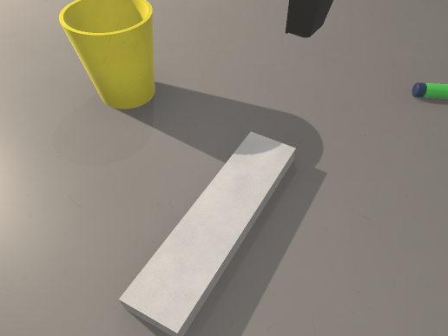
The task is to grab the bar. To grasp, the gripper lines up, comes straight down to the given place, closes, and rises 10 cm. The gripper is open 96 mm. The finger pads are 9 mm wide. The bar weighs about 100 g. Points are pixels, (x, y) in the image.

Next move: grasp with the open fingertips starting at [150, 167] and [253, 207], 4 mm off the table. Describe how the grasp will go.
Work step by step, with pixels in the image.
Way in: a finger hits the bar at [252, 202].
Answer: A finger hits the bar on the way in.
